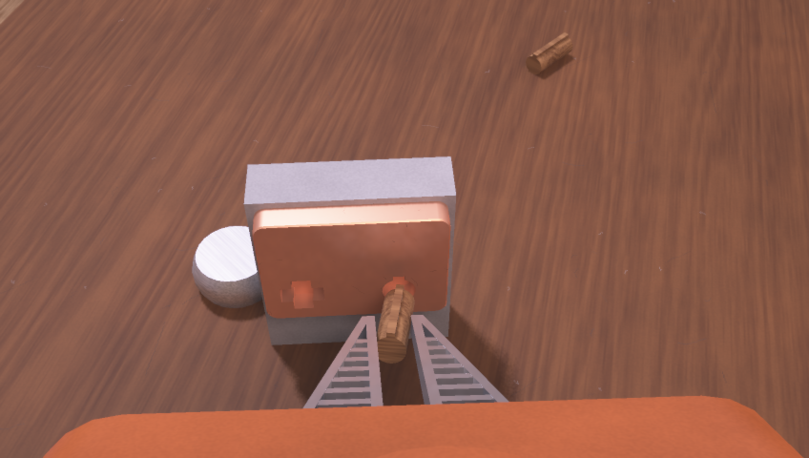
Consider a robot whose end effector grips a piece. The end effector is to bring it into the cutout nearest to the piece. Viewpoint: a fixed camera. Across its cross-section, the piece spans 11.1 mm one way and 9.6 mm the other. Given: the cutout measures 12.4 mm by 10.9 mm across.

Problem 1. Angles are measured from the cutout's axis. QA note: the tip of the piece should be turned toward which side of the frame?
Left
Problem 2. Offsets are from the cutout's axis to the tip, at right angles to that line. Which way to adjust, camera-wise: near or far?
Far.
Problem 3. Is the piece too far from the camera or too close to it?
Too close to the camera, by 4.7 mm.
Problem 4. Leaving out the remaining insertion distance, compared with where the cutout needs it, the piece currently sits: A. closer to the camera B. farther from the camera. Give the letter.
A
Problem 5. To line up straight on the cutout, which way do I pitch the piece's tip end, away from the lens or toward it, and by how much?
Toward the lens, 17°
